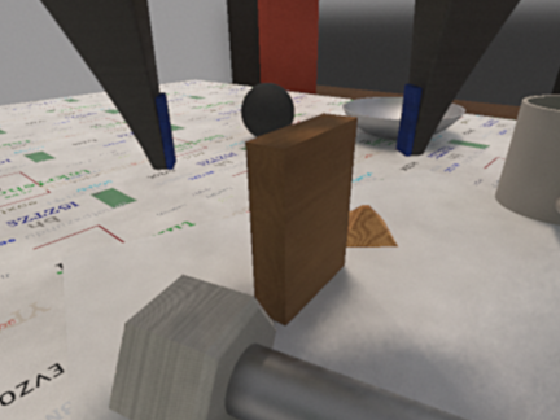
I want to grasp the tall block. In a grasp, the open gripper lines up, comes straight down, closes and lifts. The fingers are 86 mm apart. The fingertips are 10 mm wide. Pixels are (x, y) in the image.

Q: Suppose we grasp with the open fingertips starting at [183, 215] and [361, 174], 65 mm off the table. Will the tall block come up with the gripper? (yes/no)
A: no
